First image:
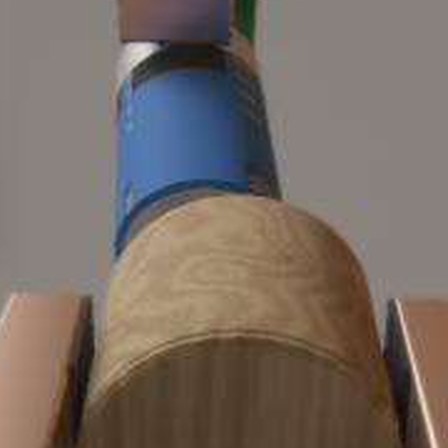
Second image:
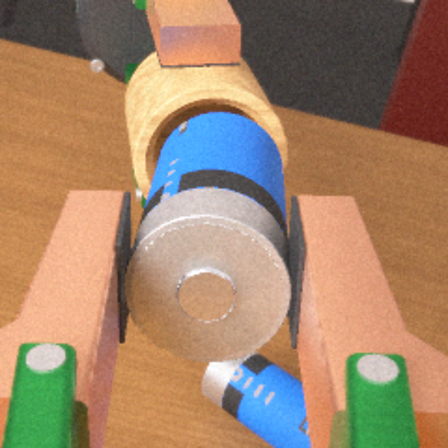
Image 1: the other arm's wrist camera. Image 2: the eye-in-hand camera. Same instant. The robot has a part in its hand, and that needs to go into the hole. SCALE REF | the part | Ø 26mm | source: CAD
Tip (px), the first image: (201, 251)
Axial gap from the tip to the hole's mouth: 16.2 mm
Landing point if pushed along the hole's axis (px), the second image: (208, 138)
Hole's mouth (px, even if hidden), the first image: (237, 313)
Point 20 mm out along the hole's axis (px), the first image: (237, 244)
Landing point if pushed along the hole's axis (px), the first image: (198, 307)
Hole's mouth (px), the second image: (211, 159)
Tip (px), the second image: (220, 170)
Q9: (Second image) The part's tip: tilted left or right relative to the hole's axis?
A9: Right
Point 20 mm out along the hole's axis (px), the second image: (226, 201)
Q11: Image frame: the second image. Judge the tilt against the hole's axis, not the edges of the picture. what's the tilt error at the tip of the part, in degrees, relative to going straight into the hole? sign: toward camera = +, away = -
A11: -8°
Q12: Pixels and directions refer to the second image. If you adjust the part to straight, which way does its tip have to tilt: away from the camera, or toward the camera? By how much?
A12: Toward the camera, 8 degrees
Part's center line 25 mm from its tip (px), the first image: (194, 155)
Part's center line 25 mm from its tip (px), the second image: (214, 222)
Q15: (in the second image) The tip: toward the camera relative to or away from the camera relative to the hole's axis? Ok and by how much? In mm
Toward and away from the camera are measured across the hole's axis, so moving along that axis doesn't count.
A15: 5.3 mm toward
